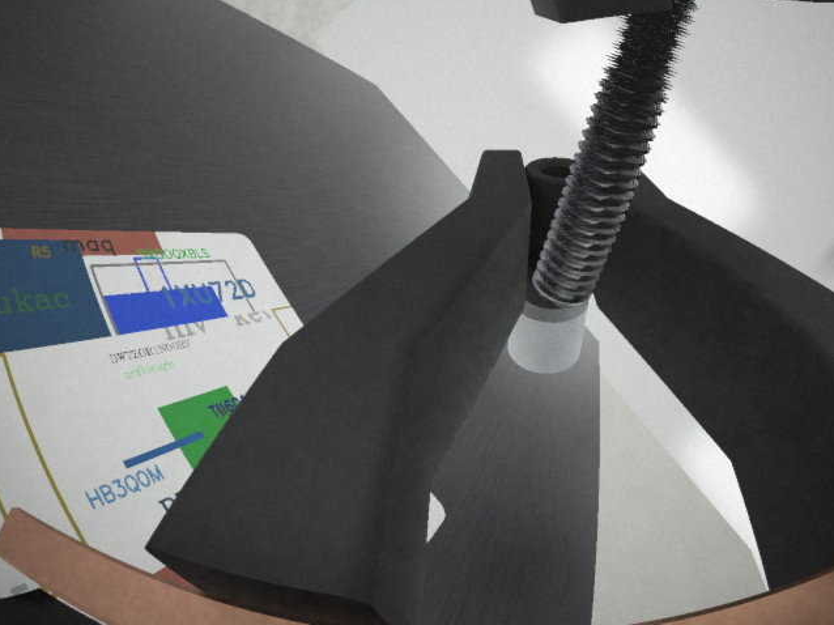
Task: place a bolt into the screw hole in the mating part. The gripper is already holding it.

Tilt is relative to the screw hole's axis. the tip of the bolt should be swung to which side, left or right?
right
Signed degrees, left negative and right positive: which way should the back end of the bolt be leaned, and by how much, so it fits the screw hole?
-13°
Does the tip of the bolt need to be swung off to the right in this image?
Yes.
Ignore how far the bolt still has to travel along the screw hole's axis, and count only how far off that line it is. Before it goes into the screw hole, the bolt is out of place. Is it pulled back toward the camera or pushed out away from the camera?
Pulled back
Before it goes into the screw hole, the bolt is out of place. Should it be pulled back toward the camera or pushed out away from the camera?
Pushed out
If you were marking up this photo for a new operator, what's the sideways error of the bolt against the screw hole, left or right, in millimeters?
Right, 1 mm
